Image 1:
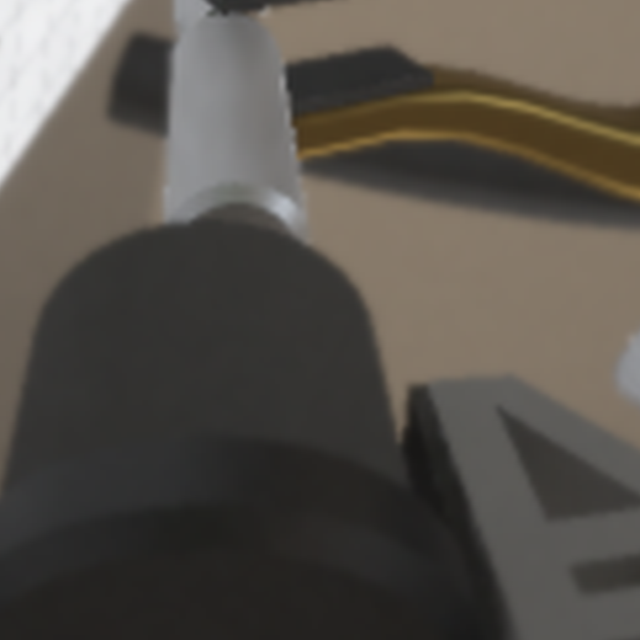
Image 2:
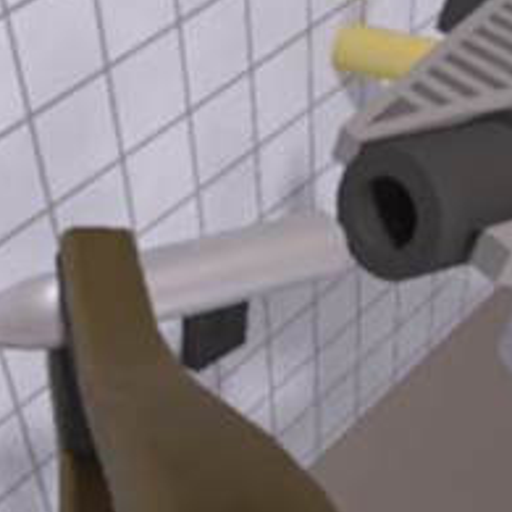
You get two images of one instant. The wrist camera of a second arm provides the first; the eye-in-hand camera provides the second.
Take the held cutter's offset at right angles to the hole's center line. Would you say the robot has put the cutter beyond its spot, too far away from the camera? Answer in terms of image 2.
No

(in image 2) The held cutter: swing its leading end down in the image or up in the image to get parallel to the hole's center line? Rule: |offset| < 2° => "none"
none

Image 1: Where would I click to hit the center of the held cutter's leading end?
(236, 252)

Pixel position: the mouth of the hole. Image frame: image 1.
(204, 362)

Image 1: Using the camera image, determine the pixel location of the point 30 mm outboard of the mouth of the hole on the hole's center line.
(203, 134)

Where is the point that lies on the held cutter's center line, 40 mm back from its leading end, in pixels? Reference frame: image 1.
(224, 28)

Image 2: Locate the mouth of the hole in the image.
(384, 214)

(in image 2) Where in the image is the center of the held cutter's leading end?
(326, 242)

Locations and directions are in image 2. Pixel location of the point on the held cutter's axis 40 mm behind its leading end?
(55, 310)

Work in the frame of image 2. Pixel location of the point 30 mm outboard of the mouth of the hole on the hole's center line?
(198, 260)

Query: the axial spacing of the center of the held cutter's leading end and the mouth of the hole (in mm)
11.3 mm

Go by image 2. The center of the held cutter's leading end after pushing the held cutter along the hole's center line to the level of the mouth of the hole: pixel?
(393, 226)

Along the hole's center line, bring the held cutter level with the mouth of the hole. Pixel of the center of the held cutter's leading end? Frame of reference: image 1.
(241, 353)
